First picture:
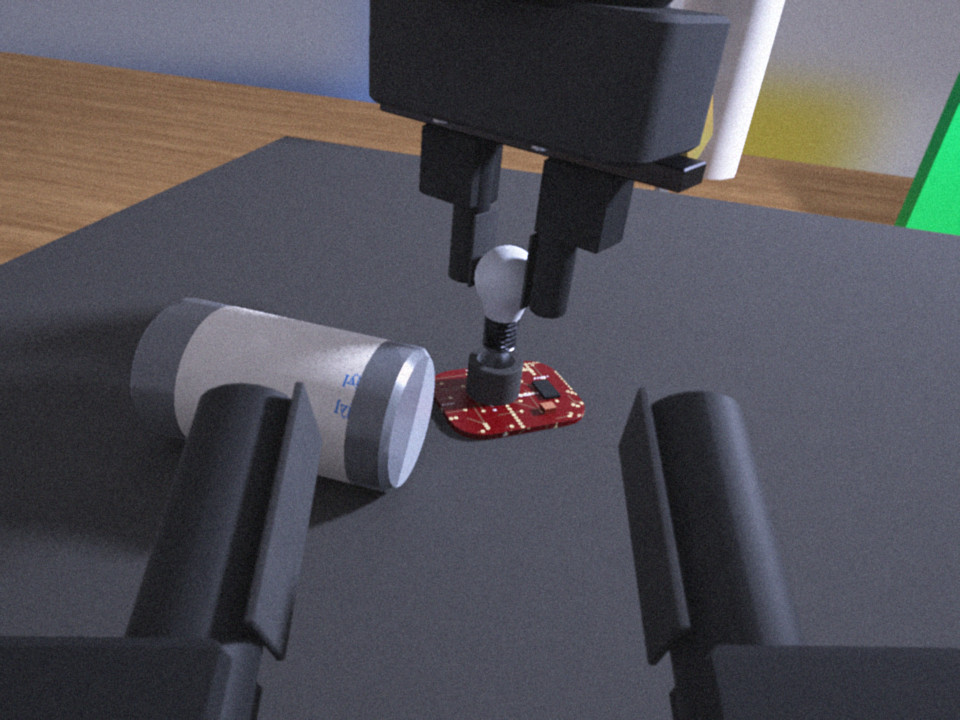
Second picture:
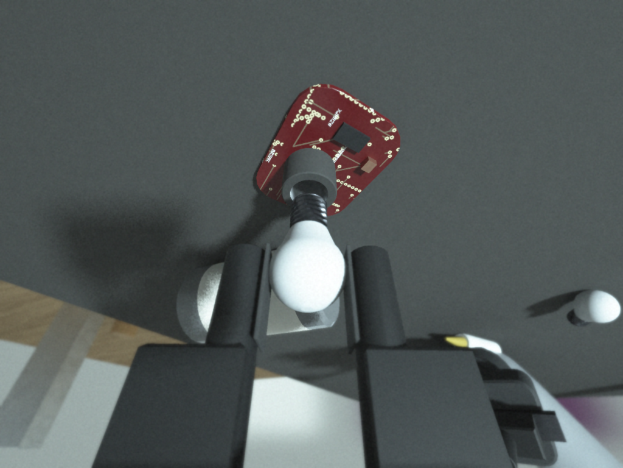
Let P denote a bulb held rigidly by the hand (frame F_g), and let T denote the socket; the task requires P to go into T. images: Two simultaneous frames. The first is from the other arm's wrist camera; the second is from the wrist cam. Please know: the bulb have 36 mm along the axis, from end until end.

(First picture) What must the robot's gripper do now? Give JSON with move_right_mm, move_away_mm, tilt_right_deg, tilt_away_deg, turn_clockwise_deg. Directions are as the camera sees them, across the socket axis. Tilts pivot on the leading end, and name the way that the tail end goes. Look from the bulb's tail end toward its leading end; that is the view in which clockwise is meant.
{"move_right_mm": -0.3, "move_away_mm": -0.4, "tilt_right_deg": 0, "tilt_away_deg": 0, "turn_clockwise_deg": 0}
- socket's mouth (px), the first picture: (496, 359)
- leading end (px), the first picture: (498, 345)
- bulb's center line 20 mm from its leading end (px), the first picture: (505, 292)
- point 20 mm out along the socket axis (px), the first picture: (502, 307)
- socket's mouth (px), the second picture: (309, 194)
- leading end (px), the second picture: (309, 205)
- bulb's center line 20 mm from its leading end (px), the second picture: (308, 256)
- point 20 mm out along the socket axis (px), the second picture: (308, 241)
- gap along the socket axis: 5 mm
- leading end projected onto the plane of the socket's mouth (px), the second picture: (309, 193)
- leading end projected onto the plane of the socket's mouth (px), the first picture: (497, 358)
